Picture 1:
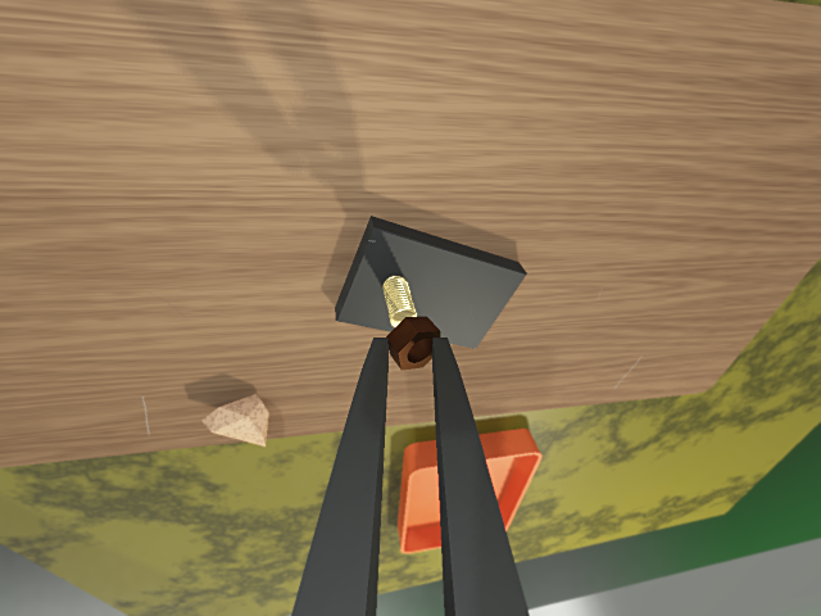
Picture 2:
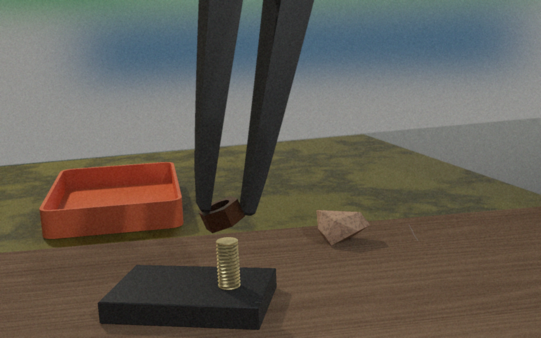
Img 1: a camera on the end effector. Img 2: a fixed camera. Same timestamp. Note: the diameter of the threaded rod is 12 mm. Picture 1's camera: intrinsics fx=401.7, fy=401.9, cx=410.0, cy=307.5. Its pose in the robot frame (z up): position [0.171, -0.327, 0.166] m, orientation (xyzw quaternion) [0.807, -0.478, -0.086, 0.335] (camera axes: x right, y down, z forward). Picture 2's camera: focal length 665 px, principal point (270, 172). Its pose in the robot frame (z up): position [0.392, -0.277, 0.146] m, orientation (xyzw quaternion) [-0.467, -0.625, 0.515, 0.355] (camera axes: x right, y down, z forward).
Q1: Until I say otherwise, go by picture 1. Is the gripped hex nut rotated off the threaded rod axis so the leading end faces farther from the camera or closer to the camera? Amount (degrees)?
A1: closer, 6.2 degrees

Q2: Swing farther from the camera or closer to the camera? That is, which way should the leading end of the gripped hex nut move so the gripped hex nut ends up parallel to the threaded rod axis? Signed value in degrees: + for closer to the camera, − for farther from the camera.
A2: -6.2

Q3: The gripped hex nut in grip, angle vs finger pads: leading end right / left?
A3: left

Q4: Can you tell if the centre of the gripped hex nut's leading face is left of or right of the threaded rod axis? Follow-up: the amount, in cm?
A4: 0.0 cm

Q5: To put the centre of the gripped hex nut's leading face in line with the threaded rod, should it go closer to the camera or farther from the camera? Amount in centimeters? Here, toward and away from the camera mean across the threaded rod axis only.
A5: 0.0 cm

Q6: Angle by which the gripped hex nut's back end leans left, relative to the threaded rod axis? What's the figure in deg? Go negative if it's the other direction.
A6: -19.2

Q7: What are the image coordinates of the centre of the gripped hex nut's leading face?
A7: (407, 334)

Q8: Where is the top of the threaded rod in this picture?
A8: (404, 319)

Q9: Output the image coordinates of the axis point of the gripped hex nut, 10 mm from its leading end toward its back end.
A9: (420, 350)

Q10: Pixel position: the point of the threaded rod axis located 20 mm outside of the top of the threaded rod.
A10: (412, 352)

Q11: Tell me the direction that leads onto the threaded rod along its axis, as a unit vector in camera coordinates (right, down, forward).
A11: [-0.18, -0.62, 0.76]

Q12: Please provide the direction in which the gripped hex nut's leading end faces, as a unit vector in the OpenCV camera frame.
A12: [-0.51, -0.58, 0.64]

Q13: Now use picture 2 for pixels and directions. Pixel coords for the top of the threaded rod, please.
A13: (226, 240)

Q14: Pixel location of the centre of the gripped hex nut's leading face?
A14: (225, 223)

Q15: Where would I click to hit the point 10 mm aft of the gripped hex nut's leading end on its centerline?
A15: (218, 206)

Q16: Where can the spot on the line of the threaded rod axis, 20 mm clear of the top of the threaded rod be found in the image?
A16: (224, 203)

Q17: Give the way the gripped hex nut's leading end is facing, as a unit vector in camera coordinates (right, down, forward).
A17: [0.38, 0.89, 0.25]

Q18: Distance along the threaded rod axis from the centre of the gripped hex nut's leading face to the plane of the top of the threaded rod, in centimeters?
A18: 0.9 cm

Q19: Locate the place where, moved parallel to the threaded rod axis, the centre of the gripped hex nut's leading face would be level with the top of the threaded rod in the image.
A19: (226, 240)

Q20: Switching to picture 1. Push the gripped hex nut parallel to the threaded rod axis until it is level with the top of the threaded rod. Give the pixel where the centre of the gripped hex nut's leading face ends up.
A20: (404, 320)
